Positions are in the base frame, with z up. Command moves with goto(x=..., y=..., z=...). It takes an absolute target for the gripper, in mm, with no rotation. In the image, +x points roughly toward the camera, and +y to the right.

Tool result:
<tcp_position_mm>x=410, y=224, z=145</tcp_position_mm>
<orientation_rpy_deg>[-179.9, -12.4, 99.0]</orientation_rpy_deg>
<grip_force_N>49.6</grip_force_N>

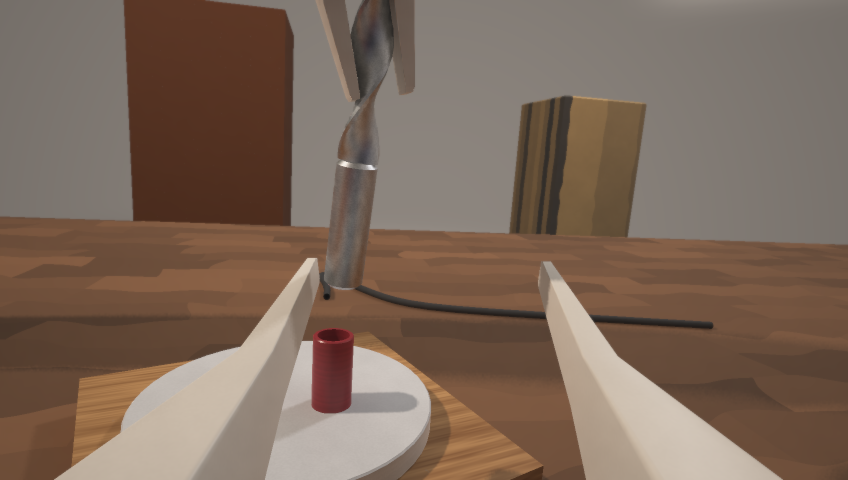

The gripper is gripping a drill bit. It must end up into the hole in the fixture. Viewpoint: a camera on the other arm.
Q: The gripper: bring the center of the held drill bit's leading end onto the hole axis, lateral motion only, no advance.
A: goto(x=370, y=219, z=145)
